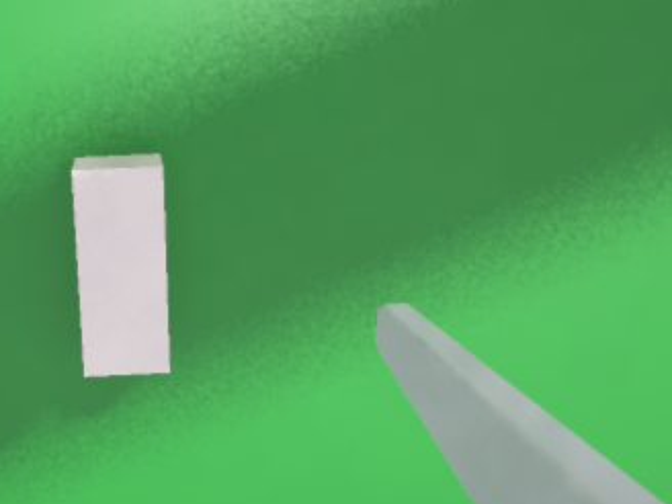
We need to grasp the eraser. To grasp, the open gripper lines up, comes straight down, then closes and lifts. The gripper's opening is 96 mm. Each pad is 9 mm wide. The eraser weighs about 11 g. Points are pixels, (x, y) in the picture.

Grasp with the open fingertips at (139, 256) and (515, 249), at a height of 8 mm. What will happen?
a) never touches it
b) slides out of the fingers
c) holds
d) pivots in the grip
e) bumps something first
e
